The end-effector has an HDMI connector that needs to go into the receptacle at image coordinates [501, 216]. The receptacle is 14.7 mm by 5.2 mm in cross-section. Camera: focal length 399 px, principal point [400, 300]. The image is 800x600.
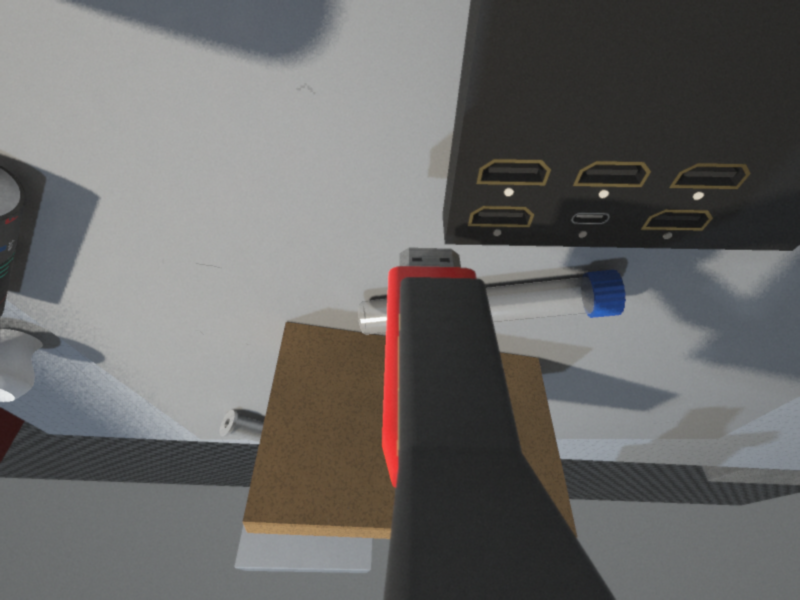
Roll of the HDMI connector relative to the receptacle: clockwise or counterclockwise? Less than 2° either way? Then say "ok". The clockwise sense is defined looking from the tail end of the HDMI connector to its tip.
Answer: ok
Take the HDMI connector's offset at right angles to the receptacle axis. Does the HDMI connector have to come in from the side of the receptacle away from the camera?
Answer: No
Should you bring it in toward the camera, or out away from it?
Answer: Out away from it
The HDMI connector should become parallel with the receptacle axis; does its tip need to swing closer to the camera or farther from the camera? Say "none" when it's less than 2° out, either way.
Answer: closer
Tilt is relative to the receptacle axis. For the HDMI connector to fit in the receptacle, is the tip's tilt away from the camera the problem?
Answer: Yes
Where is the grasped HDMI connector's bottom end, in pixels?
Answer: [429, 254]
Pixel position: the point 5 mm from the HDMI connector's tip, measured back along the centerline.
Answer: [430, 269]
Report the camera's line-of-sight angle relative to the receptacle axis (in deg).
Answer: 43°
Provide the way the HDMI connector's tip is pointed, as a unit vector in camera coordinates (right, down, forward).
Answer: [0.01, -0.74, 0.67]
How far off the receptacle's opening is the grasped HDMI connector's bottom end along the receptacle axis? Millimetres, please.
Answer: 13.7 mm
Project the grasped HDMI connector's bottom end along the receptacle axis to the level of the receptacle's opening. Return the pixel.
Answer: [427, 215]
